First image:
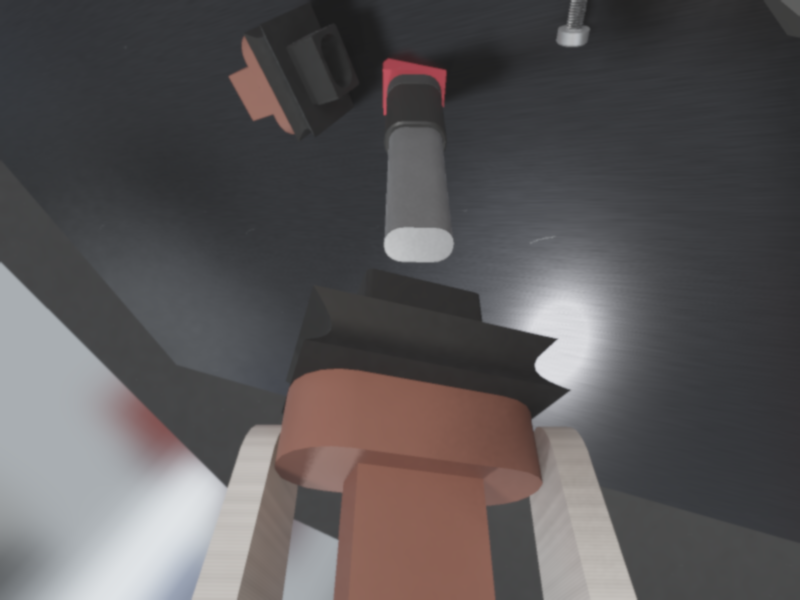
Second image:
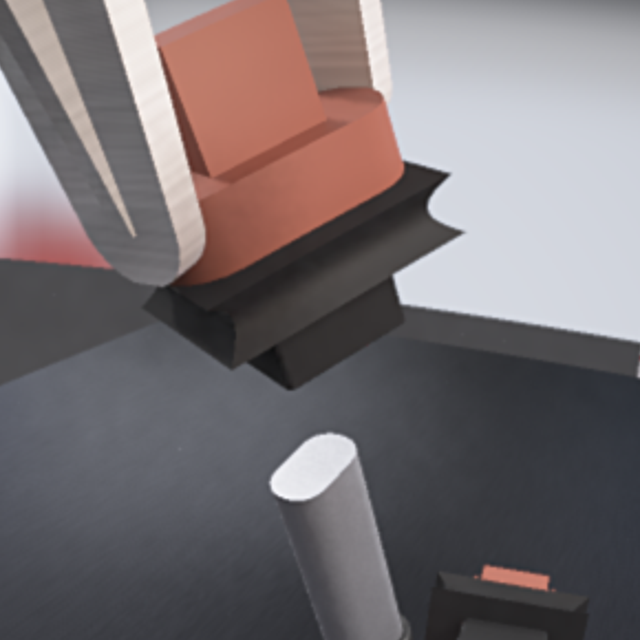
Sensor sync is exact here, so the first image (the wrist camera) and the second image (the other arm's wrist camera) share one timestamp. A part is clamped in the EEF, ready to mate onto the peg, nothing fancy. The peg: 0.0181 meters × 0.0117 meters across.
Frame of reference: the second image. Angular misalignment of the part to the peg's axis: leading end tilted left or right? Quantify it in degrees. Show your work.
Leading end at (322, 339)
50 mm back along its center line: (221, 52)
If it were straight, that would be at (236, 52)
The difference has a component of 14.6 px left
At about 7.18 px/mm, that's 14.6 / 7.18 = 2.0 mm
Its rear end leans asin(2.0 / 50) = 2° that way, so its leading end points right
Answer: right, 2 degrees
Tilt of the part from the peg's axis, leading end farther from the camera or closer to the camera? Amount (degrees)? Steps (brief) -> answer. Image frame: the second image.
Leading end at (322, 339)
50 mm back along its center line: (221, 52)
If it were straight, that would be at (236, 52)
The difference has a component of 5.2 px farther from the camera
At about 1.94 px/mm, that's 5.2 / 1.94 = 2.7 mm
Its rear end leans asin(2.7 / 50) = 3° that way, so its leading end points closer to the camera
Answer: closer, 3 degrees
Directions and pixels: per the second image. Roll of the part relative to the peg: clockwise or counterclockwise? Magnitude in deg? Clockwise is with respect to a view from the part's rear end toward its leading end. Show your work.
Across its leading end, its midline runs from (263, 375) to (378, 306)
Matched to the peg, that would run from (277, 381) to (363, 301)
So it's rolled about 18° clockwise
Answer: clockwise, 18 degrees
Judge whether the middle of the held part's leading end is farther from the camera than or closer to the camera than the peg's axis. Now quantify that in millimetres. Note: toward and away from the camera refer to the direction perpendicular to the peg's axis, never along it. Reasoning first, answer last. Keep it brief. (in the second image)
The second image: leading end at (322, 339), peg at (313, 466)
The first image: leading end at (411, 305), peg at (418, 245)
Let g be the gap along the axis, d the offset away from the second image's camera, and s the offset to the right in the second image
s ≈ 7.6 mm
In the second image it looks 19.1 mm out along the axis: 0.77 g + 0.64 d - 0.02 s = 19.1
In the first image it looks -1.9 mm across the axis (right is positive): -0.72 d - 0.7 s = -1.9
Solving: g = 29.0 mm, d = -4.7 mm
Answer: closer, 4.7 mm
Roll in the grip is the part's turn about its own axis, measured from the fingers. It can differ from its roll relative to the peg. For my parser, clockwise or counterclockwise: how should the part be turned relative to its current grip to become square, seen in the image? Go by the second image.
counterclockwise
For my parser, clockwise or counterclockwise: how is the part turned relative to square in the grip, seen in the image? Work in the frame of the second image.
clockwise
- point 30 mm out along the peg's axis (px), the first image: (421, 334)
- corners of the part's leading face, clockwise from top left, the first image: (367, 265), (481, 292), (447, 337), (346, 317)
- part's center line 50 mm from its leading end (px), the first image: (412, 589)
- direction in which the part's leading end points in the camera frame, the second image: [0.33, 0.74, 0.59]
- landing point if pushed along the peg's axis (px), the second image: (358, 470)
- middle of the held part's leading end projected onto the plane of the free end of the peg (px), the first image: (410, 218)
